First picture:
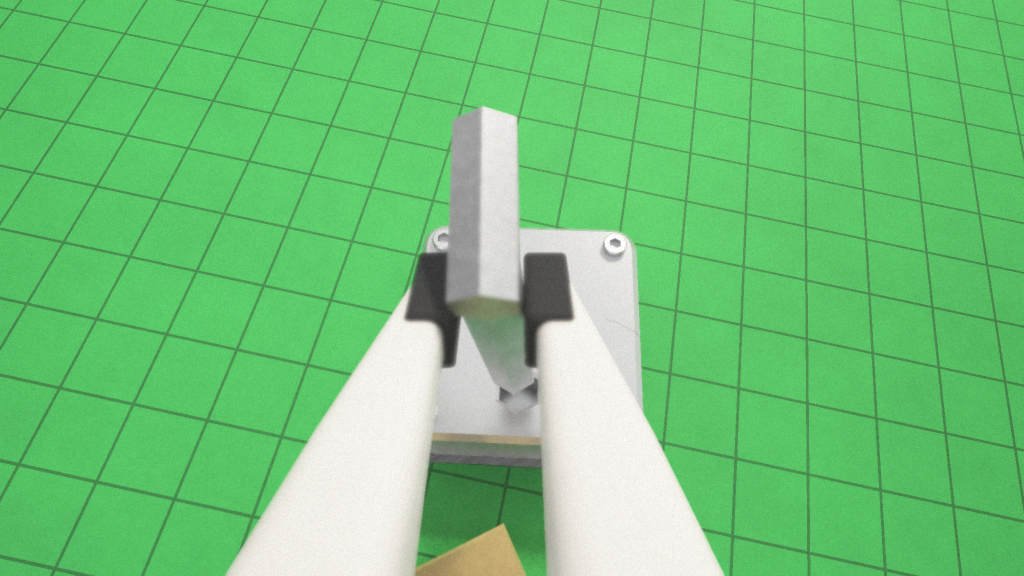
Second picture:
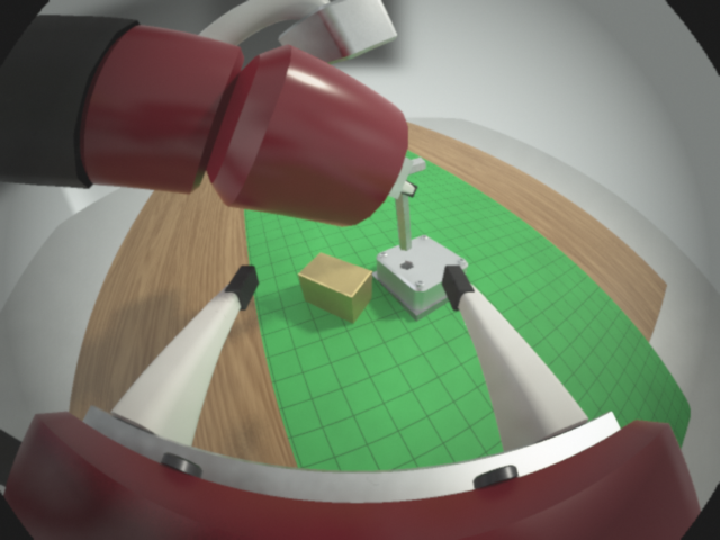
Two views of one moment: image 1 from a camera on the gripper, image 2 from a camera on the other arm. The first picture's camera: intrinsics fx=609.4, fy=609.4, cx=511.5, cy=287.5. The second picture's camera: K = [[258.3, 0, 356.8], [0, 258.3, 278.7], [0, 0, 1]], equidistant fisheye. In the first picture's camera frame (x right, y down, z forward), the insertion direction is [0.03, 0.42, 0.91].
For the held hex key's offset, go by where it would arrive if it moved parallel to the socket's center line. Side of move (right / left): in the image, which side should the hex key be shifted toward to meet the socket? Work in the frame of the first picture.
Right
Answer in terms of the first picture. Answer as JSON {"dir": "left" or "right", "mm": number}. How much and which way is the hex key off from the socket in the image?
{"dir": "left", "mm": 0.7}
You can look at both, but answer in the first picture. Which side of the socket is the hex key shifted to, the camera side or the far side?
The camera side, 0.7 mm.
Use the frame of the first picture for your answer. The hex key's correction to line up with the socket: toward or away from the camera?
Away
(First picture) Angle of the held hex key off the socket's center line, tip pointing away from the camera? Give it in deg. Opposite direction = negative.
4.7
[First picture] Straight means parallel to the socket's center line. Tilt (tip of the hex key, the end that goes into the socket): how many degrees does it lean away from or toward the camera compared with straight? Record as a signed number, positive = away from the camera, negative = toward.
4.7°
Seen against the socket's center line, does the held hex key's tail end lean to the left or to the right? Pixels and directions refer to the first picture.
Left
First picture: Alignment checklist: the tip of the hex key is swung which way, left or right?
right
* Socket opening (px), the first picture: (518,388)
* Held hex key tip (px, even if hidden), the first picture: (513,372)
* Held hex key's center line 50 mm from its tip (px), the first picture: (487,280)
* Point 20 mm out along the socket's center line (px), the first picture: (516,359)
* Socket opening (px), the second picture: (406,265)
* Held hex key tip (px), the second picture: (405,247)
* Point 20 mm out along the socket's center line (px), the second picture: (407,240)
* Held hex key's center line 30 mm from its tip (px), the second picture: (402,207)
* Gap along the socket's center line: 14.5 mm
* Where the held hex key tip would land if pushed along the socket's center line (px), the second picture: (404,265)
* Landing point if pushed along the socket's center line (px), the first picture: (515,392)
